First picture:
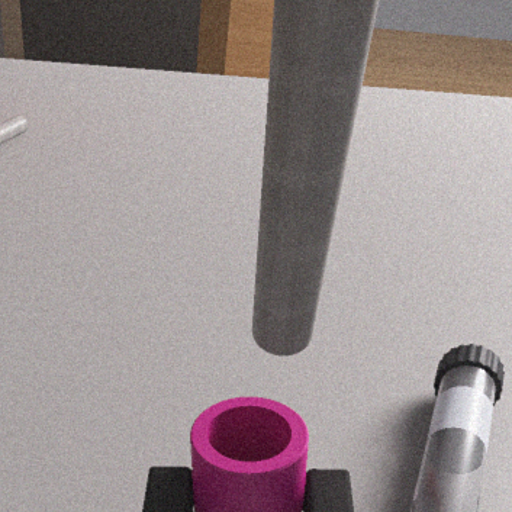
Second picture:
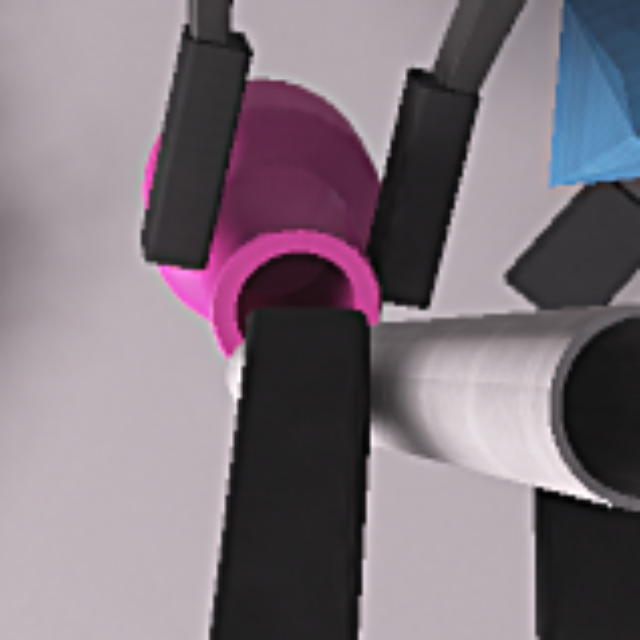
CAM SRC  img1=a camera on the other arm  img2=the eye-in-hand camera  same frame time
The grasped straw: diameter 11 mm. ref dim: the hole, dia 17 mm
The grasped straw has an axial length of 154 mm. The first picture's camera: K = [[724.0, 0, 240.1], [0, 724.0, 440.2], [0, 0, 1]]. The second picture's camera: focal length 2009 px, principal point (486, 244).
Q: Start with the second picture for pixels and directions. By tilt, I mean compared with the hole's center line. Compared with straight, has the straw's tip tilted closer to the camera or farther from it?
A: Farther from the camera.

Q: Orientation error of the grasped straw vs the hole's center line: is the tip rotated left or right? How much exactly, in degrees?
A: left, 8°

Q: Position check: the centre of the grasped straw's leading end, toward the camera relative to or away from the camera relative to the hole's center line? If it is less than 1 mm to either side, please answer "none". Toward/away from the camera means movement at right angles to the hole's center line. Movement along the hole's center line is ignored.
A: toward
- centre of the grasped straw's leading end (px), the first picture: (282, 330)
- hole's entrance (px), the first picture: (249, 432)
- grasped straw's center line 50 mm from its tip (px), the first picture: (315, 81)
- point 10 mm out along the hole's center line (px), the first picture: (249, 393)
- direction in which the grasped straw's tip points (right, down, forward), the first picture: [-0.03, 0.45, 0.89]
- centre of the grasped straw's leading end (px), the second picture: (270, 374)
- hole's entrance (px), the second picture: (296, 309)
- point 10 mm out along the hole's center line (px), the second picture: (304, 334)
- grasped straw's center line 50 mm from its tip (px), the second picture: (333, 379)
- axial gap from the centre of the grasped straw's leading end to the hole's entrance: 23.5 mm
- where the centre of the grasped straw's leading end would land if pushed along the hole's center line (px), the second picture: (254, 311)
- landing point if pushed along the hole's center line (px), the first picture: (277, 428)
